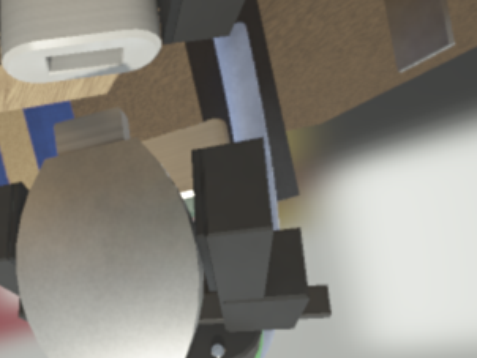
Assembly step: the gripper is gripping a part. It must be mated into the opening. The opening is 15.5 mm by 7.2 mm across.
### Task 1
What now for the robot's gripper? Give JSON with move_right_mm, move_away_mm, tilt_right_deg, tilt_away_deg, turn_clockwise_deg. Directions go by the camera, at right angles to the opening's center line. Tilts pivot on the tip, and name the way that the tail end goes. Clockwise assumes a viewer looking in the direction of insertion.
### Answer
{"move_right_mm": 0.1, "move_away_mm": -0.1, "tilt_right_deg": -2, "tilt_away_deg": 1, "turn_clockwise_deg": 17}

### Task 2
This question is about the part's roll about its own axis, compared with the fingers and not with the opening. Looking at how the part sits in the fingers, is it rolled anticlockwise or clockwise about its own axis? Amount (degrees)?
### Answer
0°

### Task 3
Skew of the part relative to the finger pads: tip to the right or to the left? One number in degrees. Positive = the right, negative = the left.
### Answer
-2

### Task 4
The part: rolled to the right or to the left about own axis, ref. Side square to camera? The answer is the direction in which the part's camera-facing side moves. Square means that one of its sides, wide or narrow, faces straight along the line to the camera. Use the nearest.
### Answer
left

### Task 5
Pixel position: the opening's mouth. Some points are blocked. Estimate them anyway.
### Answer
(85, 61)

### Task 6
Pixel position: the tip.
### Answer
(90, 119)

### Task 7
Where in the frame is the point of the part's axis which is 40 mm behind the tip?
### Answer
(115, 309)

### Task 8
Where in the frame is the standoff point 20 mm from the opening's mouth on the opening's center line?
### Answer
(94, 160)

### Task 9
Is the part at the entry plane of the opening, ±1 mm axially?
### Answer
no

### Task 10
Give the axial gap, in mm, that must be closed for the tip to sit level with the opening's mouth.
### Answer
11.5 mm

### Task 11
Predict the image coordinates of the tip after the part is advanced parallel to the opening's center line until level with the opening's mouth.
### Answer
(84, 61)
